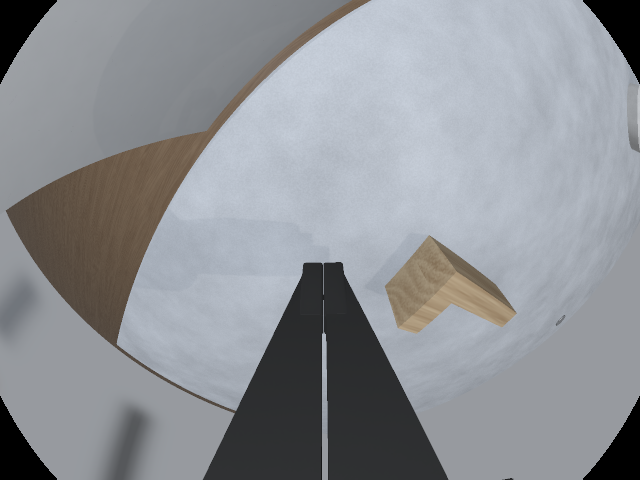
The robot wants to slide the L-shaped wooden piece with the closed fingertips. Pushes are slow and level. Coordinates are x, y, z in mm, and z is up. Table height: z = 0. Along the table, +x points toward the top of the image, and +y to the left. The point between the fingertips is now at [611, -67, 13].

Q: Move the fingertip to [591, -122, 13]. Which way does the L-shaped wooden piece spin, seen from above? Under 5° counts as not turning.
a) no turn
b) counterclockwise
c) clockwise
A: b
